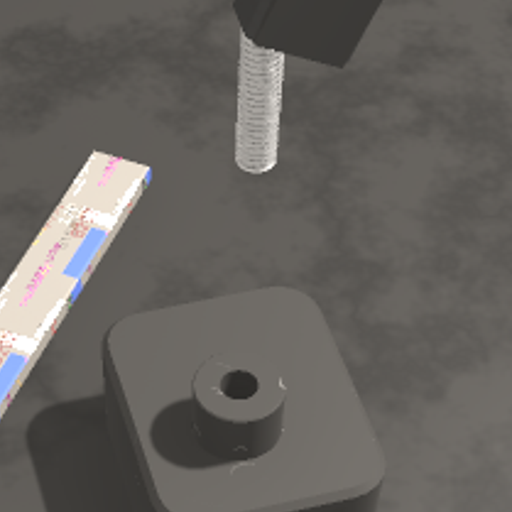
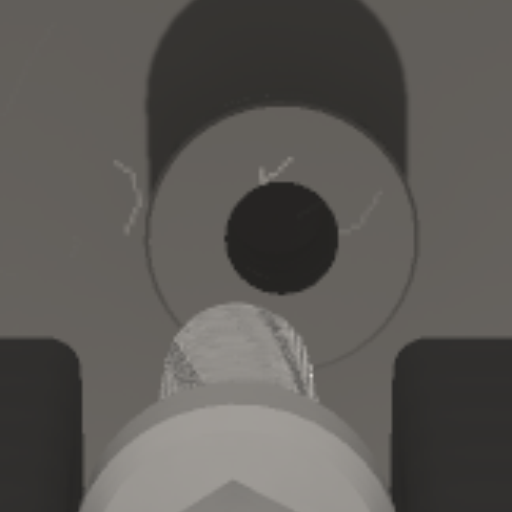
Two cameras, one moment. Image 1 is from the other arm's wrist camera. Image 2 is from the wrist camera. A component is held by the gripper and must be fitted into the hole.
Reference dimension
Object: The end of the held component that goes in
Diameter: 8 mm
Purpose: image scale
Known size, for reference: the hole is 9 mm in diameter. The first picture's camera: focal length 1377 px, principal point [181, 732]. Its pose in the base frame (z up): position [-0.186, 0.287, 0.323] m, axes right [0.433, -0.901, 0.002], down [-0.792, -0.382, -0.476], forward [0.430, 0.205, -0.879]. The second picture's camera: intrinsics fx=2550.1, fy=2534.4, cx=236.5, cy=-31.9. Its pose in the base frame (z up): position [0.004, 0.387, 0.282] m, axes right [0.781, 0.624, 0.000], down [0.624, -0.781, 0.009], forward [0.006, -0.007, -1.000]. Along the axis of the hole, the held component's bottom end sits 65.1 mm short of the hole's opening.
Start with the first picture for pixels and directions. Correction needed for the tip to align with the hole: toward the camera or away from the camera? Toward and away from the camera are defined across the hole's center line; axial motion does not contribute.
away

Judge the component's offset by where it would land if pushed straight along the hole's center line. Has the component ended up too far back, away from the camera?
No

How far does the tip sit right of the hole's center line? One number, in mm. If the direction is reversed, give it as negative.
0.8

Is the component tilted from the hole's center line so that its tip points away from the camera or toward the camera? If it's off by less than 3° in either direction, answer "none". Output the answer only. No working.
none

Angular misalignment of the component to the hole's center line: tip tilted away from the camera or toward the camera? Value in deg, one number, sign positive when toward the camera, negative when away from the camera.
0.0
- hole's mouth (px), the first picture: [239, 385]
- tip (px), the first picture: [255, 159]
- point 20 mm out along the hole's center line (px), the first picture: [242, 321]
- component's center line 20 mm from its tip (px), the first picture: [261, 64]
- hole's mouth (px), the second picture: [281, 238]
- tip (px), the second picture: [237, 373]
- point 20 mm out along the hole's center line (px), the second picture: [286, 270]
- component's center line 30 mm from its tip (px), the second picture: [237, 493]
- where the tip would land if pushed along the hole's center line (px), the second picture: [237, 235]
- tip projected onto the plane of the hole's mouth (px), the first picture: [241, 396]
